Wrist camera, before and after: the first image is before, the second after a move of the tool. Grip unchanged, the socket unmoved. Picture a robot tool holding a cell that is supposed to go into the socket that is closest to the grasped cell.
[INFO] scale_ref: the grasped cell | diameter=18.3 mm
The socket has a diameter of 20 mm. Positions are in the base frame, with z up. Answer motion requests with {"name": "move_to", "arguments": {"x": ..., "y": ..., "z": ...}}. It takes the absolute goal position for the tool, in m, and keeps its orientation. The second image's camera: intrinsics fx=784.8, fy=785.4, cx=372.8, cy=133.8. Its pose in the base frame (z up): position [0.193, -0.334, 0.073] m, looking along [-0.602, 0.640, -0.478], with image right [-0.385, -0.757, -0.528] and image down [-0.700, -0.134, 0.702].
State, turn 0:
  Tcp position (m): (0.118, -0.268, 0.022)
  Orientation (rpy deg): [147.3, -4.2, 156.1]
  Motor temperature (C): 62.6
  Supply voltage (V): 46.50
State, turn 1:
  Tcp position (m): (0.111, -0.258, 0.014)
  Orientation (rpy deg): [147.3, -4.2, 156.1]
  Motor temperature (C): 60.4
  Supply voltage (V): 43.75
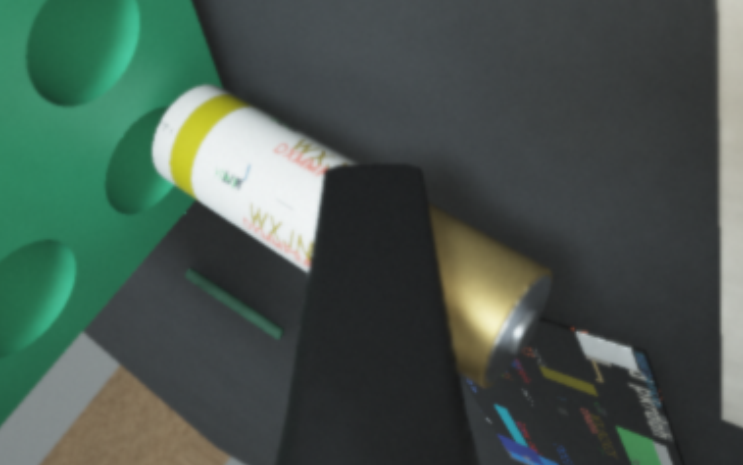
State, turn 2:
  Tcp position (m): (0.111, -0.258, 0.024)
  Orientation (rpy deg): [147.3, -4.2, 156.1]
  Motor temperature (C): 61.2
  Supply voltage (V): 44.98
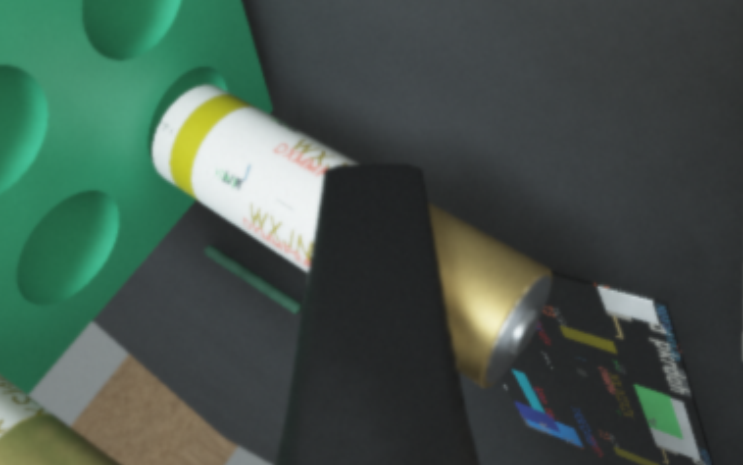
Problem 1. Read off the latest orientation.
[147.3, -4.2, 156.1]

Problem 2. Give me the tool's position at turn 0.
(0.118, -0.268, 0.022)

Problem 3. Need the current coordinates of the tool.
(0.111, -0.258, 0.024)
